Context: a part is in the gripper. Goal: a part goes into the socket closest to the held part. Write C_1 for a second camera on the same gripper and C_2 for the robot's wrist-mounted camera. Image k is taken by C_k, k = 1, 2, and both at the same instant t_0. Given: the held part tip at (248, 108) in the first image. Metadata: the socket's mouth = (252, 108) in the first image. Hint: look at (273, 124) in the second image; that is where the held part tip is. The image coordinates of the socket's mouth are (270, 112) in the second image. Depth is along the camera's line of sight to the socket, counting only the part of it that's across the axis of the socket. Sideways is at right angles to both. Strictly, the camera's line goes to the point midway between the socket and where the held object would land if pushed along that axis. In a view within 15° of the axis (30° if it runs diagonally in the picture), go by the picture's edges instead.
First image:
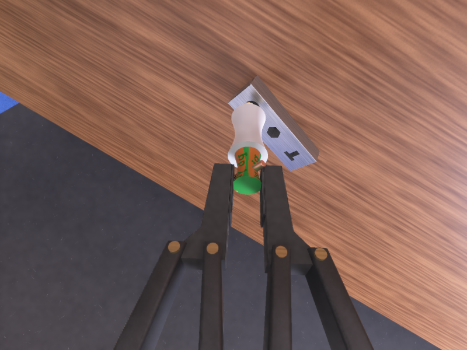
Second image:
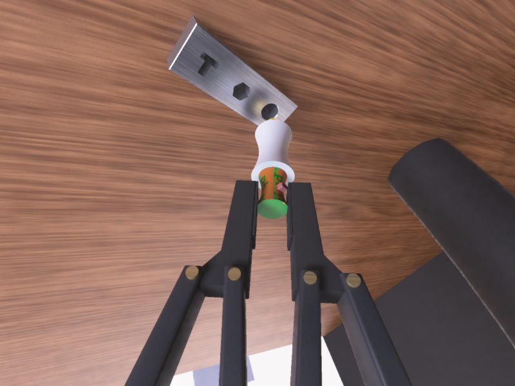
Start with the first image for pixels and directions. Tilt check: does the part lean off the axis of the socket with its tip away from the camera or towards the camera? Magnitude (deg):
9° away
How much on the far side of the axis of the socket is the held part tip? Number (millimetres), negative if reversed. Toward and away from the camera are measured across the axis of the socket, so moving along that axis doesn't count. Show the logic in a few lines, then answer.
The first image: tip at (248, 108), socket at (252, 108)
The second image: tip at (273, 124), socket at (270, 112)
Let g be the gap along the axis, d the offset away from the first image's camera, and s the offset to the right in the first image
s ≈ -2.0 mm
In the first image it looks 1.4 mm out along the axis: 0.62 g + 0.79 d + 0.01 s = 1.4
In the second image it looks 7.6 mm out along the axis: 0.6 g - 0.47 d - 0.65 s = 7.6
Solving: g = 7.4 mm, d = -4.0 mm
So: -4.0
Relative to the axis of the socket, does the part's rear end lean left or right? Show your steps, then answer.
Tip at (248, 108)
50 mm back along its center line: (247, 159)
If it were straight, that would be at (218, 155)
The difference has a component of 26.7 px right
At about 1.75 px/mm, that's 26.7 / 1.75 = 15.3 mm
Its rear end leans asin(15.3 / 50) = 18° that way, so its tip points left
So: Right
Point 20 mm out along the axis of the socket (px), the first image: (242, 124)
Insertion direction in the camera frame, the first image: [0.39, -0.71, 0.59]
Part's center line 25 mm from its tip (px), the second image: (273, 149)
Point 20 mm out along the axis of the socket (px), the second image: (280, 129)
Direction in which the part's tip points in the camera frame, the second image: [0.05, -0.76, 0.65]
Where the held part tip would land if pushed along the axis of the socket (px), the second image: (270, 118)
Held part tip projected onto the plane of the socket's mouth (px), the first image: (252, 102)
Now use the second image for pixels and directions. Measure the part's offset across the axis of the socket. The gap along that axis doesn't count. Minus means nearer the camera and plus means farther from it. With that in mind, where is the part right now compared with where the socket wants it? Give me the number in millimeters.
+4.0 mm
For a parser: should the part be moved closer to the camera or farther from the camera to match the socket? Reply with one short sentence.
It should be moved closer to the camera.
